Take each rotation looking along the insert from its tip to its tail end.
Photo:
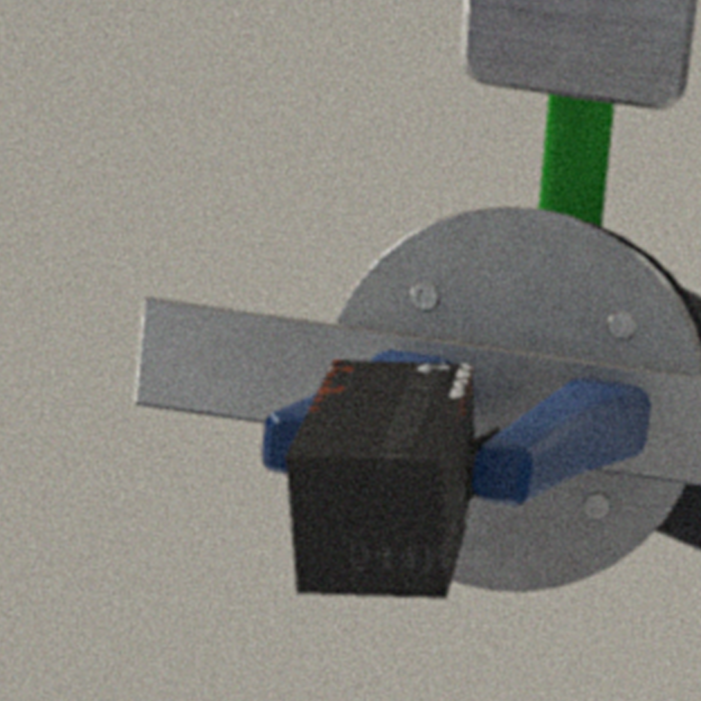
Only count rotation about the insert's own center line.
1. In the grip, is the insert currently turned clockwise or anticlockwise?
Anticlockwise
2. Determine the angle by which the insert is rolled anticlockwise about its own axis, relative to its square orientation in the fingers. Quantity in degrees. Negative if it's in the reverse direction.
+5.7
